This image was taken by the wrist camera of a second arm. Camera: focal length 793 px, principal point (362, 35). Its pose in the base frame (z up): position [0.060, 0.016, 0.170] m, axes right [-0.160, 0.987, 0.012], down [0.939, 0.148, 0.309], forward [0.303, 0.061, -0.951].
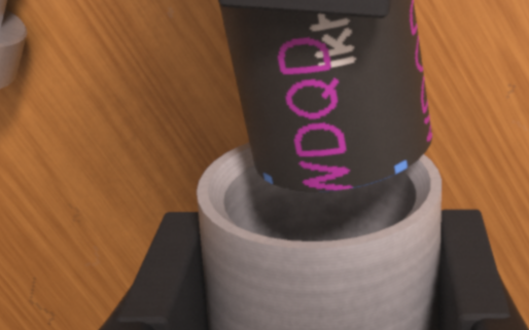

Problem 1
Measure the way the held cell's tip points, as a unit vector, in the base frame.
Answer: [0.95, 0.31, 0.00]
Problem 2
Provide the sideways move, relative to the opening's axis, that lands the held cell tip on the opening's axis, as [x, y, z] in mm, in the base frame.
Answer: [0.6, -3.2, 4.2]
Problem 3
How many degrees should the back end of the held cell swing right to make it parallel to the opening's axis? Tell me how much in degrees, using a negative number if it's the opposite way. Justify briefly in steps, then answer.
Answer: Tip at (343, 147)
10 mm back along its center line: (332, 84)
If it were straight, that would be at (342, 83)
The difference has a component of 10.1 px left
At about 7.1 px/mm, that's 10.1 / 7.1 = 1.4 mm
Its back end leans asin(1.4 / 10) = 8° that way, so its tip points right
So: 8
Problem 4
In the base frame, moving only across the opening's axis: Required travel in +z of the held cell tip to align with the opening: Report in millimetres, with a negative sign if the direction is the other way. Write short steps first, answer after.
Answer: Move right ≈ -3.4 mm, along [-0.17, 0.99, -0.04]
Move away from the camera ≈ -4.1 mm, along [0.00, -0.04, -1.00]
z: -3.4 × -0.04 + -4.1 × -1.0 = 4.2 mm
So: 4.2
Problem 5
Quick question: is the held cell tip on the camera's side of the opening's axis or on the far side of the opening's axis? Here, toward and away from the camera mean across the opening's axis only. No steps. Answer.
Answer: Far side
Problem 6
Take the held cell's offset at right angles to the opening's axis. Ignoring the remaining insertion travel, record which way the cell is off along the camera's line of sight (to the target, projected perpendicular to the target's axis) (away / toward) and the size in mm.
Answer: Away, 4.1 mm
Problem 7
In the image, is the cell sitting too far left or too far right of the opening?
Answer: Right
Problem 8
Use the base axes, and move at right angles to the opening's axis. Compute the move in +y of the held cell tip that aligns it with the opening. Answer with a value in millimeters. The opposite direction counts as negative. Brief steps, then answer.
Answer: Move right ≈ -3.4 mm, along [-0.17, 0.99, -0.04]
Move away from the camera ≈ -4.1 mm, along [0.00, -0.04, -1.00]
y: -3.4 × 0.99 + -4.1 × -0.04 = -3.2 mm
So: -3.2
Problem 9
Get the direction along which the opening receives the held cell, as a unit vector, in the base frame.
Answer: [0.99, 0.17, 0.00]
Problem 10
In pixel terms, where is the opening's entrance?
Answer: (320, 180)
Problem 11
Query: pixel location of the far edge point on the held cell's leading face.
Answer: (341, 112)
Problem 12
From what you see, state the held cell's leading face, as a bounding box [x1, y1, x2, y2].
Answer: [255, 109, 432, 194]
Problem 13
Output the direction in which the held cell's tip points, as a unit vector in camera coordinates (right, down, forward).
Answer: [0.15, 0.94, 0.31]
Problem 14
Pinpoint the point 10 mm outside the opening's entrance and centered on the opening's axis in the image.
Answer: (318, 114)
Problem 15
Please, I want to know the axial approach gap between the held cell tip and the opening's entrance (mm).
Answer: 3.0 mm
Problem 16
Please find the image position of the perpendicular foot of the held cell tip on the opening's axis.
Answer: (319, 161)
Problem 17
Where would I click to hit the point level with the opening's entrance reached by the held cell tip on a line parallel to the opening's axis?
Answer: (343, 165)
